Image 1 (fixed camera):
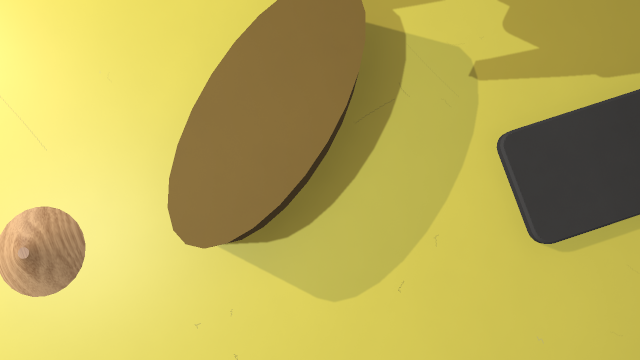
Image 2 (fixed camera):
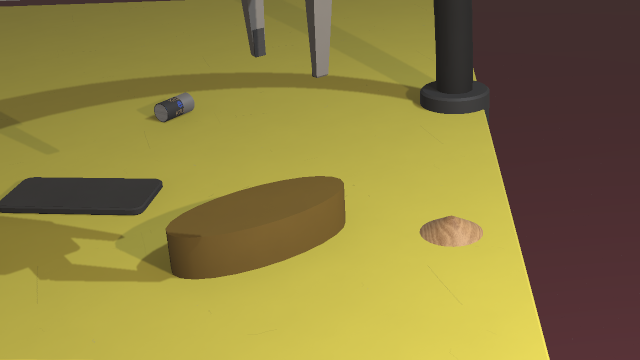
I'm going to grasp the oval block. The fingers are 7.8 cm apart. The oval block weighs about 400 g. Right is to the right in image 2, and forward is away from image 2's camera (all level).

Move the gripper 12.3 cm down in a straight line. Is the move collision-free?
Yes.
